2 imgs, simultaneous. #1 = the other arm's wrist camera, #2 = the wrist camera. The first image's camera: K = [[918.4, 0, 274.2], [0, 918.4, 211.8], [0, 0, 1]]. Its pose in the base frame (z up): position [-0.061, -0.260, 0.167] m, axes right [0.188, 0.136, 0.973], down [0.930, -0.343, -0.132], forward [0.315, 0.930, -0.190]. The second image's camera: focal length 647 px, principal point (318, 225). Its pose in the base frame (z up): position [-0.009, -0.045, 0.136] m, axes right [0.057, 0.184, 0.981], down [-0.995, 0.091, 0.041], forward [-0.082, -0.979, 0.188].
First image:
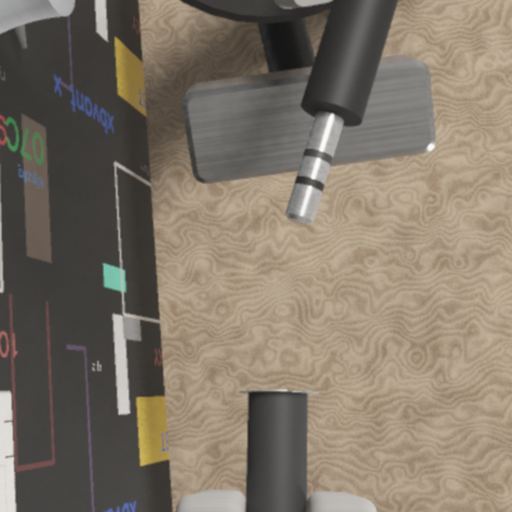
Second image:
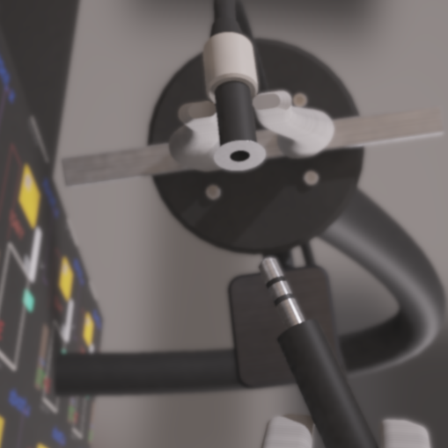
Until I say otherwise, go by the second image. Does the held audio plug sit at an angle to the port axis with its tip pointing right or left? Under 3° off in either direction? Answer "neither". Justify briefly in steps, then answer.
Tip at (265, 261)
30 mm back along its center line: (339, 419)
If it were straight, that would be at (287, 433)
The difference has a component of 53.2 px right
At about 6.36 px/mm, that's 53.2 / 6.36 = 8.4 mm
Its back end leans asin(8.4 / 30) = 16° that way, so its tip points left
Answer: left
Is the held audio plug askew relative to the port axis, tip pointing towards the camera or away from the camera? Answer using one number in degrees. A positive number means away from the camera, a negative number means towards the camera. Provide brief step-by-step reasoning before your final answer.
If it were straight, the held audio plug would be seen about 65° from end-on
It's seen about 67° from end-on
Its back end leans 67 - 65 = 2° away from the camera, so its tip points towards the camera
Answer: -2
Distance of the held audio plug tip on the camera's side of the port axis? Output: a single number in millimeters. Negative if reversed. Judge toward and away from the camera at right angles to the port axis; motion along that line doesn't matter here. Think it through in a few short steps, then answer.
The second image: tip at (265, 261), port at (239, 155)
The first image: tip at (297, 222), port at (277, 393)
Let g be the gap along the axis, d the offset away from the second image's camera, and s the offset to the right in the second image
s ≈ 2.3 mm
In the second image it looks 18.9 mm out along the axis: 0.82 g + 0.57 d - 0.01 s = 18.9
In the first image it looks 19.8 mm out along the axis: 1.0 g + 0.05 d = 19.8
Solving: g = 19.5 mm, d = 5.1 mm
Answer: -5.1
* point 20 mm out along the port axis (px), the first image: (280, 228)
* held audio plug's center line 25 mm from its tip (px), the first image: (356, 32)
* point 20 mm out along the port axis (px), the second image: (251, 252)
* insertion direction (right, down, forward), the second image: [-0.15, -0.87, 0.46]
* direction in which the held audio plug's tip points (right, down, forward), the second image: [-0.42, -0.82, 0.40]
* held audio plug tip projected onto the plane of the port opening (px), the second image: (254, 169)
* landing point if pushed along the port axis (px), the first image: (296, 390)
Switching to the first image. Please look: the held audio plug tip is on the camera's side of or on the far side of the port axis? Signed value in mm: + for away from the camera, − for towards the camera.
-5.1
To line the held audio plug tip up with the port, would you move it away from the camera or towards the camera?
away
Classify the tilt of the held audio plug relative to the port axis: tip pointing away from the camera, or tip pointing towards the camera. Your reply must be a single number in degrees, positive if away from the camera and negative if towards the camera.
2
